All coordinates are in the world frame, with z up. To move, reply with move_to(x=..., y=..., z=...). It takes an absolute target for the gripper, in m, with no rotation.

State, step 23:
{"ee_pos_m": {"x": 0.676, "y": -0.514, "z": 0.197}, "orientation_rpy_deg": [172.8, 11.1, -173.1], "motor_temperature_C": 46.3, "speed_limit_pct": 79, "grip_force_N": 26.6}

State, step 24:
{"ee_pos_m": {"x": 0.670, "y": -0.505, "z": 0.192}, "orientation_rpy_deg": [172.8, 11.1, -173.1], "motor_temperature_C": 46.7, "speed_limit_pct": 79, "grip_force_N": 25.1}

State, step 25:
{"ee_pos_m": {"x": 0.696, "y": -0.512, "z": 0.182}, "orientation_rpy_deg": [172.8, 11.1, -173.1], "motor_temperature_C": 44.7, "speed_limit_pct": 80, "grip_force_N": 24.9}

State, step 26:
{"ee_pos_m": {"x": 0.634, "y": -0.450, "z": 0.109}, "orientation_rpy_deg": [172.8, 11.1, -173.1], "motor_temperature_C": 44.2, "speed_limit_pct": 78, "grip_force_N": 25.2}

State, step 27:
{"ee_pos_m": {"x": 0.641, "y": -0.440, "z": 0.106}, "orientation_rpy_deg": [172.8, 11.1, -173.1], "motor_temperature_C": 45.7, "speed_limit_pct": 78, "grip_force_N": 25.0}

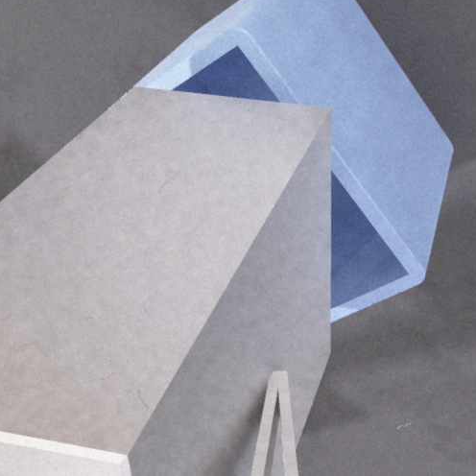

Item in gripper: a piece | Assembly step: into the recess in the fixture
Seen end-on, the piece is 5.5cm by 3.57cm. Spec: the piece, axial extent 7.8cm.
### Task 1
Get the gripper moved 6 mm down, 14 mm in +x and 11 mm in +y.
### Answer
move_to(x=0.655, y=-0.429, z=0.100)

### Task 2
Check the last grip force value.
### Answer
25.0 N
